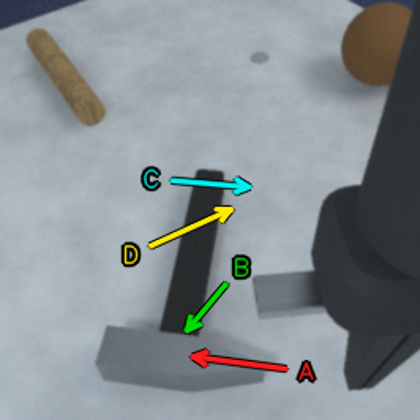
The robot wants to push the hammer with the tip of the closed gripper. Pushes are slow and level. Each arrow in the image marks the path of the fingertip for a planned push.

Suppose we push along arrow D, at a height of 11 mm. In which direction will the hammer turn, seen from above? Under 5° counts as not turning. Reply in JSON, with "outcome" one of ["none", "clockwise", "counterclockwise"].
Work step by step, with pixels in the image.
The push goes from (150, 245) to (230, 209).
In the image, it goes mostly right.
The center of mass is at (170, 349).
The push's line passes above the center of mass.
Pushing right, above the center of mass, turns it clockwise.
Answer: {"outcome": "clockwise"}
